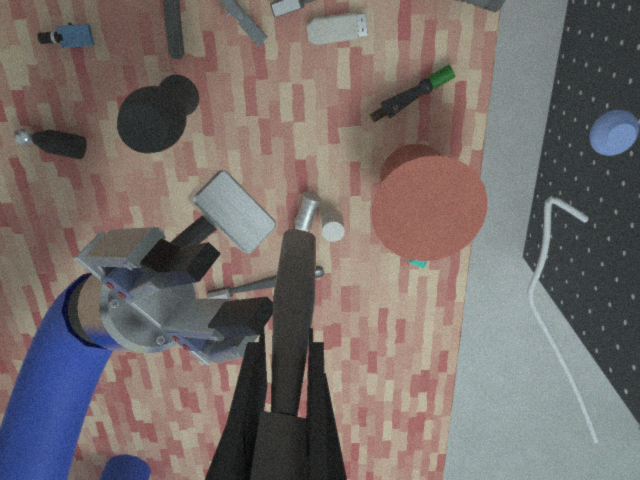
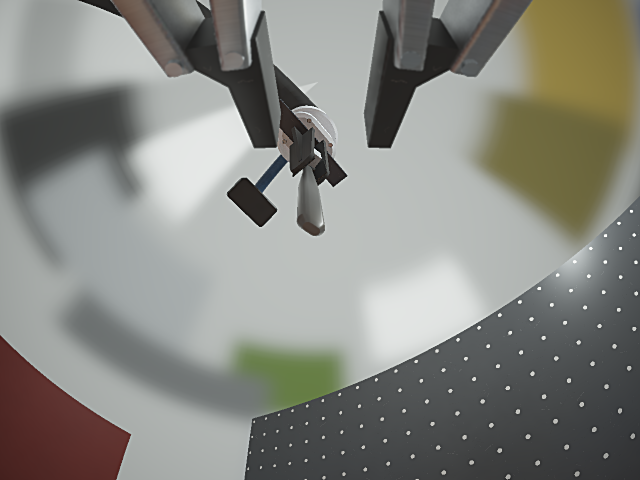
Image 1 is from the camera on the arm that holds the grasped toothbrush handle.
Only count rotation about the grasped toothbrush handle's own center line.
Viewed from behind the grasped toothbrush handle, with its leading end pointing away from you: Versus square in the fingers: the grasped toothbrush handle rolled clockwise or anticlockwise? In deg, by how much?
13 deg clockwise
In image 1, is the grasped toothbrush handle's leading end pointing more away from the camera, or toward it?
Away
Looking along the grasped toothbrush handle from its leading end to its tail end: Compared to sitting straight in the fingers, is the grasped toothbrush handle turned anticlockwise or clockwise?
Anticlockwise
